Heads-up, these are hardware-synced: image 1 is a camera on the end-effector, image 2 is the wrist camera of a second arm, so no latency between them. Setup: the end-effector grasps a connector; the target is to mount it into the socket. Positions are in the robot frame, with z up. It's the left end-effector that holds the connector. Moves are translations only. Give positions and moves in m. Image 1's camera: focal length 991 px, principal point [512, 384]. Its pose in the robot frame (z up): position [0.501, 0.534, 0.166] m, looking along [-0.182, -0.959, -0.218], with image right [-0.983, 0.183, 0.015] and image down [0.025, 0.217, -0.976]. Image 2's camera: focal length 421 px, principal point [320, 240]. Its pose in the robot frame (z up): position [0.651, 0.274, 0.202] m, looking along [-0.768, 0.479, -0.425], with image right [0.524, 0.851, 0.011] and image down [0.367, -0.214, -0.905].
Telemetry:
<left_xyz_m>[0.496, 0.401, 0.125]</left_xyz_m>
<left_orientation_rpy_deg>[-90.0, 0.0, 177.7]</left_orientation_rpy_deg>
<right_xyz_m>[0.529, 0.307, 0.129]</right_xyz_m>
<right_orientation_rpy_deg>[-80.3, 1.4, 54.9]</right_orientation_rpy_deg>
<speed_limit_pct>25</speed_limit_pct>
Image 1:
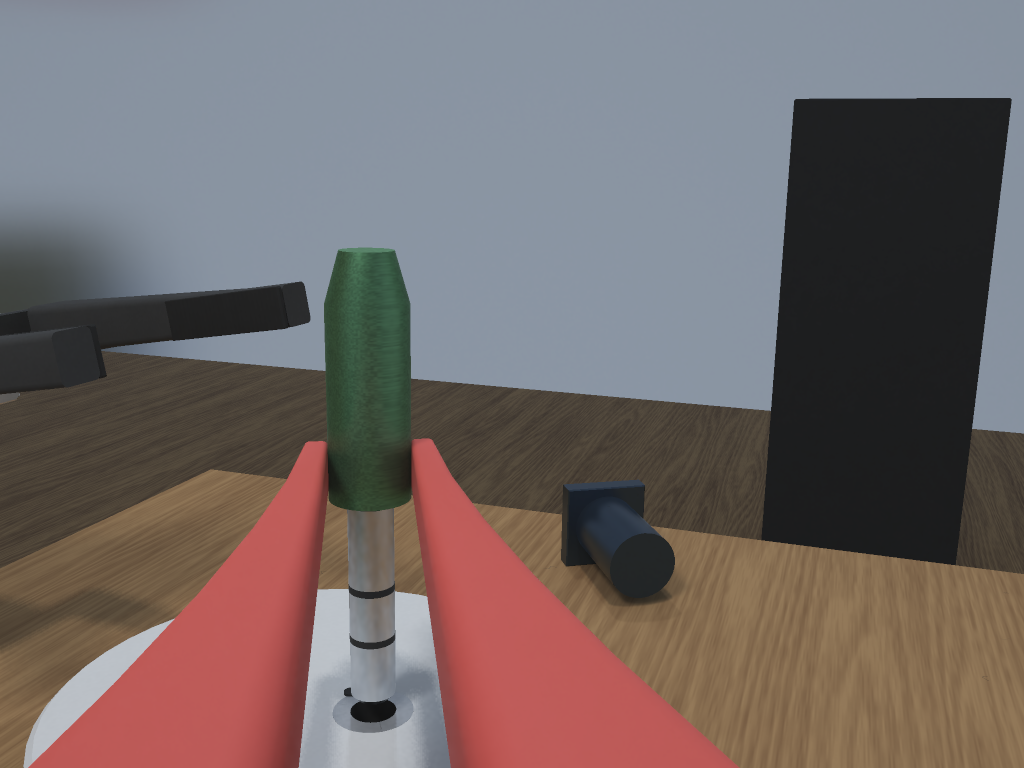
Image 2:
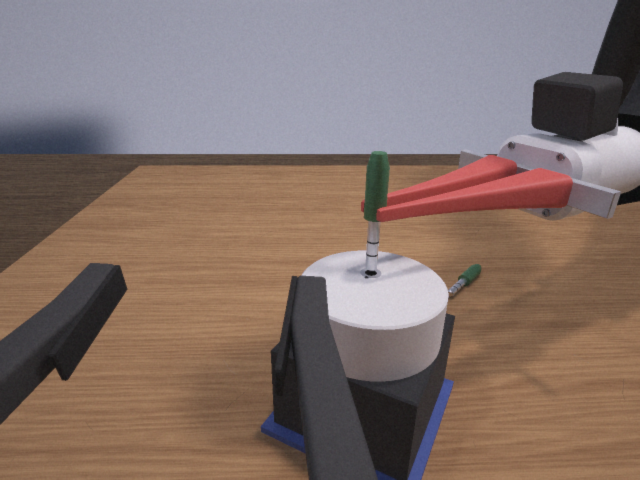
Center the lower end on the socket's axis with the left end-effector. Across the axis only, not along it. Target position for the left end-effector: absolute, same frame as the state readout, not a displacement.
[0.496, 0.401, 0.125]
